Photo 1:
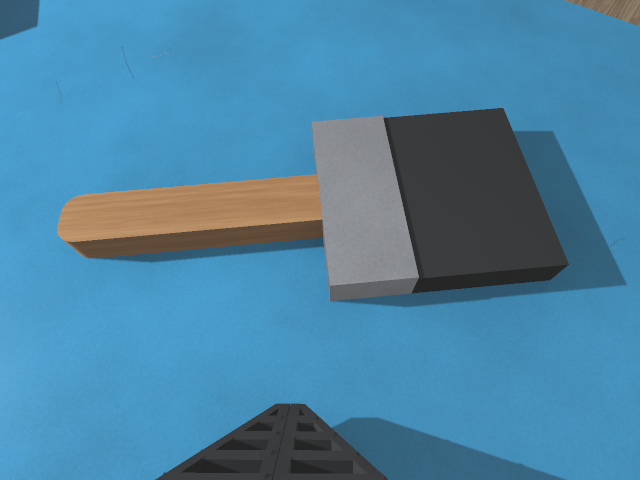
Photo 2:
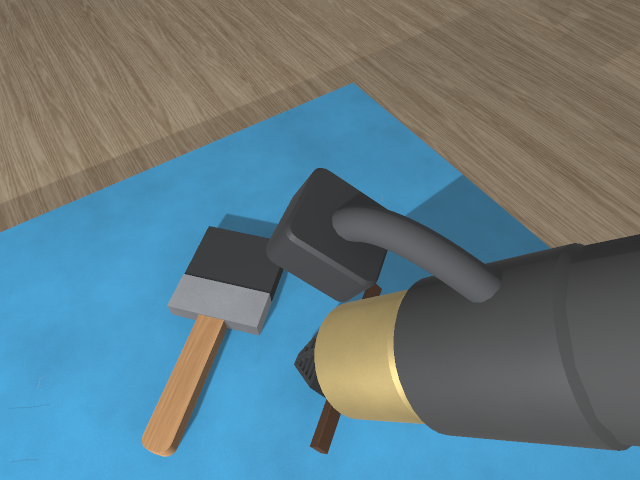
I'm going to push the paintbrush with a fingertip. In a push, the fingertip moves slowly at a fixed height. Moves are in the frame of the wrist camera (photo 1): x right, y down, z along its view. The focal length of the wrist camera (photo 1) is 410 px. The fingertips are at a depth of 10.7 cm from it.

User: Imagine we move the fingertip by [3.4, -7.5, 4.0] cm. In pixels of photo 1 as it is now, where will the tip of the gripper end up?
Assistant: [394, 160]

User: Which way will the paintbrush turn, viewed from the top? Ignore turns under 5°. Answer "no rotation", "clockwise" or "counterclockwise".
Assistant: counterclockwise

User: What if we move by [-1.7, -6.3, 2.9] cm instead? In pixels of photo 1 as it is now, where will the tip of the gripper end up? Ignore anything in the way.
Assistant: [244, 189]

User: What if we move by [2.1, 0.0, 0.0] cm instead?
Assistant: [372, 418]

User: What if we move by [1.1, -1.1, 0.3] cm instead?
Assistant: [333, 372]
